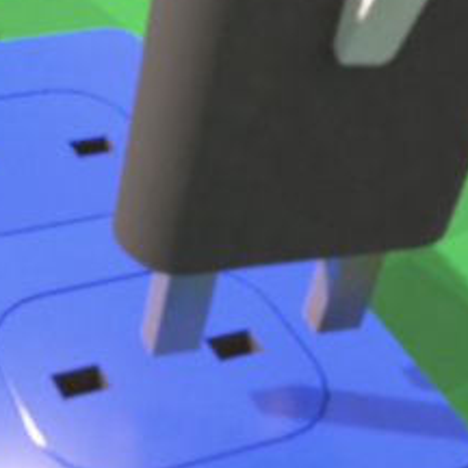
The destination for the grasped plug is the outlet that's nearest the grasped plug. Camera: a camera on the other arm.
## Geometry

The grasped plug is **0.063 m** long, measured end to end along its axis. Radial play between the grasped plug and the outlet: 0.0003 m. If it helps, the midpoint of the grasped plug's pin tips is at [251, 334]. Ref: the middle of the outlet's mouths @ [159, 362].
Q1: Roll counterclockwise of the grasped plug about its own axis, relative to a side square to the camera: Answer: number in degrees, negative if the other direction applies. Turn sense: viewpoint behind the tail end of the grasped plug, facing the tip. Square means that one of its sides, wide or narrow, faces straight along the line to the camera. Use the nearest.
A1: 34

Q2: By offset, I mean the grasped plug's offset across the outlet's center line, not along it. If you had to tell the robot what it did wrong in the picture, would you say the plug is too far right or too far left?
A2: I'd say it's too far right.

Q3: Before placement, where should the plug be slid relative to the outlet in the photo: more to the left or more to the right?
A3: It should be slid more to the left.

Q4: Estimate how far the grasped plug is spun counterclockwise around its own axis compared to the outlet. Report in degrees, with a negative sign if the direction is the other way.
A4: -6

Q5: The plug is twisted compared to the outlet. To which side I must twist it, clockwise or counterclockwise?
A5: Counterclockwise

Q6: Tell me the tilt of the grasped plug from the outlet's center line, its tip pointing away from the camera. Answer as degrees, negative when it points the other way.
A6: -1
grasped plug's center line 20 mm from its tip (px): [287, 208]
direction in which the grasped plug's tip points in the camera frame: [-0.10, 0.78, 0.61]
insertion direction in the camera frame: [-0.10, 0.77, 0.63]
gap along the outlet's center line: 7 mm
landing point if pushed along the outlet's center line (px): [240, 371]
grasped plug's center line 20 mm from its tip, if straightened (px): [287, 209]
